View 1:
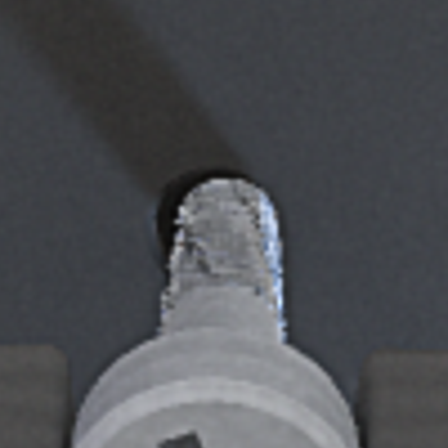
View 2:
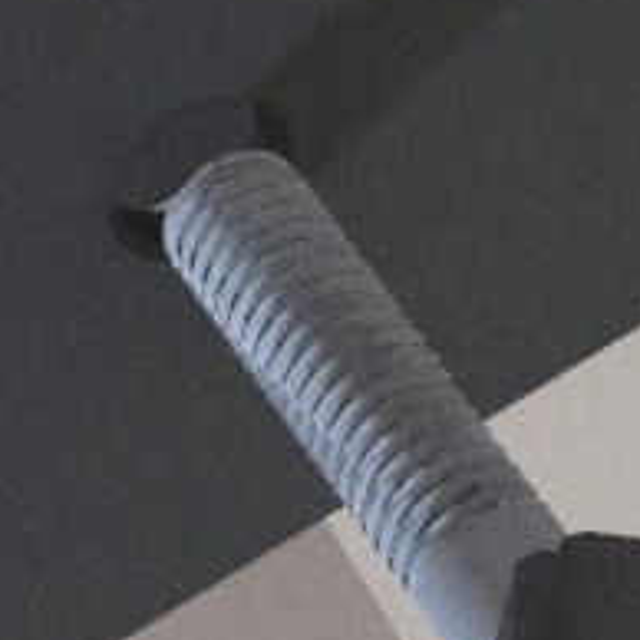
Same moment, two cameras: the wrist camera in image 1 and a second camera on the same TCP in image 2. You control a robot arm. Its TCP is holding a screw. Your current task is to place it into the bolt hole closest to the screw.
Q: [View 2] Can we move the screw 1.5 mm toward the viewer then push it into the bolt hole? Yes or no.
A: Yes. It's already straight, so go ahead.

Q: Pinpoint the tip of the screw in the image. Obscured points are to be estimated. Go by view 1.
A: [227, 224]

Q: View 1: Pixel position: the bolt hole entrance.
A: [211, 230]

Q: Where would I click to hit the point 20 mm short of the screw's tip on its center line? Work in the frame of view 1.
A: [222, 316]

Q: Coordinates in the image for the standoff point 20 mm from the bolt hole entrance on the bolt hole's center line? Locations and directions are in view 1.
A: [212, 327]

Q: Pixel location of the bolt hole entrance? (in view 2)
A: [201, 180]

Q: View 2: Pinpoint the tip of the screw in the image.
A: [229, 210]

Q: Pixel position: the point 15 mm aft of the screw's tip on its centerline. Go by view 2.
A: [380, 416]

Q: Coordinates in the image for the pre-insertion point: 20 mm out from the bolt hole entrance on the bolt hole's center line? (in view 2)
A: [398, 471]

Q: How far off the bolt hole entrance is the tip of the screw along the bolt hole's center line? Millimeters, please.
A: 1.2 mm

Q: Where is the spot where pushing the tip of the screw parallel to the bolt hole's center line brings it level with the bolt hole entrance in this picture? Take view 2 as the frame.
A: [218, 193]

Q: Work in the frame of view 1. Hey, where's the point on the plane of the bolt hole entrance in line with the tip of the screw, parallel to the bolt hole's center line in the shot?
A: [227, 219]

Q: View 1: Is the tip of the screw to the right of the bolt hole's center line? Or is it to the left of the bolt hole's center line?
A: Right
